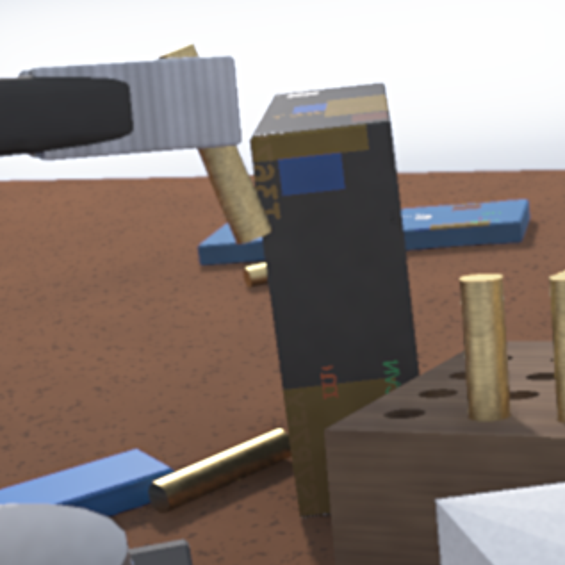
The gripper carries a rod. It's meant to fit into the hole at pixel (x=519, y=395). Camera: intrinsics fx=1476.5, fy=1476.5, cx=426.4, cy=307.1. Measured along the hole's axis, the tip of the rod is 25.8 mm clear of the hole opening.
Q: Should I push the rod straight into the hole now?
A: No. Swing the rod's tail end 17° right and 5° farther from the camera, pivoting on its leading end. Shift the rod 40 mm right and 16 mm closer to the camera. Then guide it straight in.
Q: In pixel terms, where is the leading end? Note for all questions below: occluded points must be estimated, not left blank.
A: (254,236)
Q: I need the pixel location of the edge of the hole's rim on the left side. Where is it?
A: (498,396)
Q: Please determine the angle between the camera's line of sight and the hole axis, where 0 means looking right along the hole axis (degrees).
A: 77°
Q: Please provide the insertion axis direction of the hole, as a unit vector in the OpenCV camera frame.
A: [0.07, 0.99, 0.16]
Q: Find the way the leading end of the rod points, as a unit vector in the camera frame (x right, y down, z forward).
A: [0.36, 0.90, 0.24]
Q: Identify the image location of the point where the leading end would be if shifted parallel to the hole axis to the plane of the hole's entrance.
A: (267,392)
